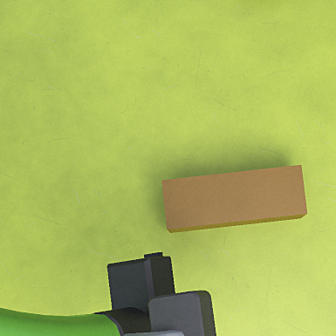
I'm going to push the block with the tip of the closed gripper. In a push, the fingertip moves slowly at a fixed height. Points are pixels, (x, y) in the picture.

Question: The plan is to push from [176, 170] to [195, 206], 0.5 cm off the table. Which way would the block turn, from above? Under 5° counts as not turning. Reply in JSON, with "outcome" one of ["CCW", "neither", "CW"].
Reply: {"outcome": "CCW"}
